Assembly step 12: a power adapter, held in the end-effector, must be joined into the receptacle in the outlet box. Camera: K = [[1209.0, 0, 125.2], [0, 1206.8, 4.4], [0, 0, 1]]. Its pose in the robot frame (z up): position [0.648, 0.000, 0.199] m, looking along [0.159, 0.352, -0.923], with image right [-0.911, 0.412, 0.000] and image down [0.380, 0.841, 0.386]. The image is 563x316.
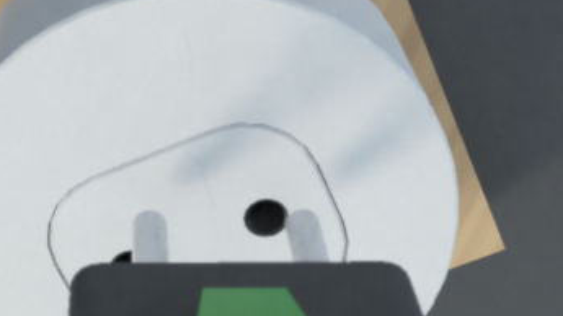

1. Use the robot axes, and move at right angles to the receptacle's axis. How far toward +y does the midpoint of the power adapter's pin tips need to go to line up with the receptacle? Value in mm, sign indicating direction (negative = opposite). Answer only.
4.0
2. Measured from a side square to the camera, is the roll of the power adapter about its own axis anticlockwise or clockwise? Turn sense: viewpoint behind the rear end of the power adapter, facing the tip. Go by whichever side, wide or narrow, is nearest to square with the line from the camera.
Clockwise
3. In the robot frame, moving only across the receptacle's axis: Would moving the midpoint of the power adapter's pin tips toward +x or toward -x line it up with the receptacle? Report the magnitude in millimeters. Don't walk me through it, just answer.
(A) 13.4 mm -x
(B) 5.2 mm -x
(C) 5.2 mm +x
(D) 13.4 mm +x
C
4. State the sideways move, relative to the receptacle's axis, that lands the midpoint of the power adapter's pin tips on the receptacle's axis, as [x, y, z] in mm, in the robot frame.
[5.2, 4.0, 0.0]
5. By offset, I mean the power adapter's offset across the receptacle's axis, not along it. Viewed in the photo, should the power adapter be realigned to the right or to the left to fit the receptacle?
Left
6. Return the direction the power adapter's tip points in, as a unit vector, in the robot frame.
[0.00, 0.00, -1.00]
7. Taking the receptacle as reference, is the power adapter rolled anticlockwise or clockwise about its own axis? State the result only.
Clockwise
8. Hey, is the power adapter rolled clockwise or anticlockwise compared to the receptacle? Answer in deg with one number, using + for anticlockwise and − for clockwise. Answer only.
-24
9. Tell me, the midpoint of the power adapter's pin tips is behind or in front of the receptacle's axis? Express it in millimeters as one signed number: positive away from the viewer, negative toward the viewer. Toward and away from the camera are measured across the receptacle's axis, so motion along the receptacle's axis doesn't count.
-5.4
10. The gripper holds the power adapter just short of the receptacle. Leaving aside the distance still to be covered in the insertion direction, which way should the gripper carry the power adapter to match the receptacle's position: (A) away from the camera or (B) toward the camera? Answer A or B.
A
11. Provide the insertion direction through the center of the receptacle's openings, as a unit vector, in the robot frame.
[0.00, 0.00, -1.00]
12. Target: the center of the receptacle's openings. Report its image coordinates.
[198, 243]
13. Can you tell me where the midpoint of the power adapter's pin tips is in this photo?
[225, 222]
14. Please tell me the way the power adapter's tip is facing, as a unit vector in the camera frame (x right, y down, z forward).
[0.00, -0.39, 0.92]
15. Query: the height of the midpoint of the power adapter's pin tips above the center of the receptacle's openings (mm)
3.9
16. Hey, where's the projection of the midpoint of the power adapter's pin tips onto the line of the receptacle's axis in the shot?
[199, 261]
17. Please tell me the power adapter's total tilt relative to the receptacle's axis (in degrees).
0
